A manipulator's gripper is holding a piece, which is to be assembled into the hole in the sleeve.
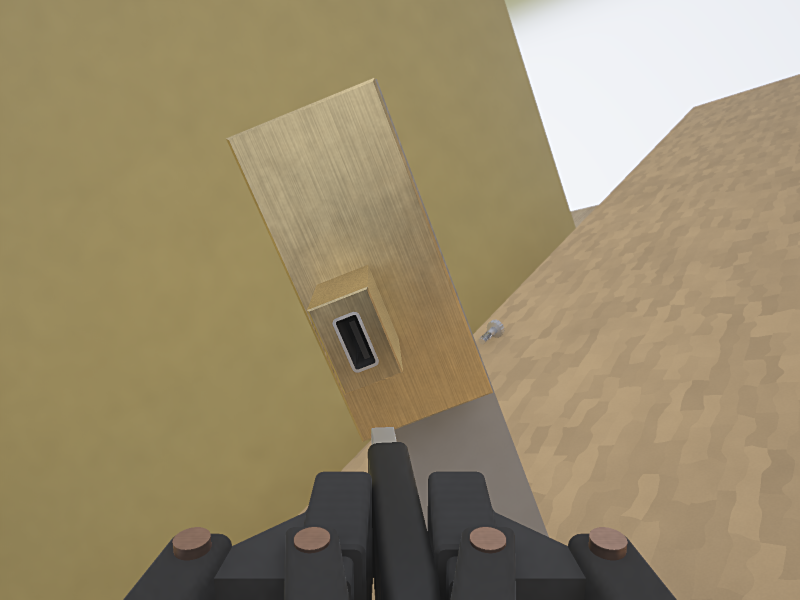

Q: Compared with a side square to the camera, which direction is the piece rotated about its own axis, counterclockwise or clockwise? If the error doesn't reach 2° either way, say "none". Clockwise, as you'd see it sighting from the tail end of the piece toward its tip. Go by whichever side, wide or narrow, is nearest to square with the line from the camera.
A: Clockwise
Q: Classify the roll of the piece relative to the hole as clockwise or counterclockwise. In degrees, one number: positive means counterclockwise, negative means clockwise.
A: -21
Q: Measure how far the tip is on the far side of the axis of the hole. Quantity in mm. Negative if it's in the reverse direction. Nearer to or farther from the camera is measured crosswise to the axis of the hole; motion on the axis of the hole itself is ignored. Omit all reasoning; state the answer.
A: 16
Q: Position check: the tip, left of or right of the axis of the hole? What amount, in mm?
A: 6 mm right
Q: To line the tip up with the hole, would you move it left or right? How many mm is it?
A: 6 mm left
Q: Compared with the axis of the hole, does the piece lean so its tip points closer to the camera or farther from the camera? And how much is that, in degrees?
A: 0°
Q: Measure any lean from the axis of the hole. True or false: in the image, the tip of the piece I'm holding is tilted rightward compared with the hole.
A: False
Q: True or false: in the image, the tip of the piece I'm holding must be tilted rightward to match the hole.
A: True
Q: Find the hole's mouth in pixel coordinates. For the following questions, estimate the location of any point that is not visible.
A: (355, 342)
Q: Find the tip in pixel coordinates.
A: (382, 454)
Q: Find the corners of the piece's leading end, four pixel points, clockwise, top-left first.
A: (371, 427), (393, 426), (394, 480), (371, 482)
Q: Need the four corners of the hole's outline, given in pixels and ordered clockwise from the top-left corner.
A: (334, 322), (355, 313), (376, 362), (356, 370)
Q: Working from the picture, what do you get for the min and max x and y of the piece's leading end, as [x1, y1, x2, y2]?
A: [371, 426, 394, 482]
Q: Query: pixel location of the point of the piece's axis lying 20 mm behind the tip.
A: (391, 513)
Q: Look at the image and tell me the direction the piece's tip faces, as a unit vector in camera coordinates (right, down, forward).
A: [-0.10, -0.25, 0.96]
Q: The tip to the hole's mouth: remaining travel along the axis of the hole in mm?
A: 23 mm
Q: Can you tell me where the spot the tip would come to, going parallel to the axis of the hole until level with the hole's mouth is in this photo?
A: (381, 405)
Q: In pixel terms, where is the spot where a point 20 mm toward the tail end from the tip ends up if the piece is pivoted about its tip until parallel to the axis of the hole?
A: (384, 513)
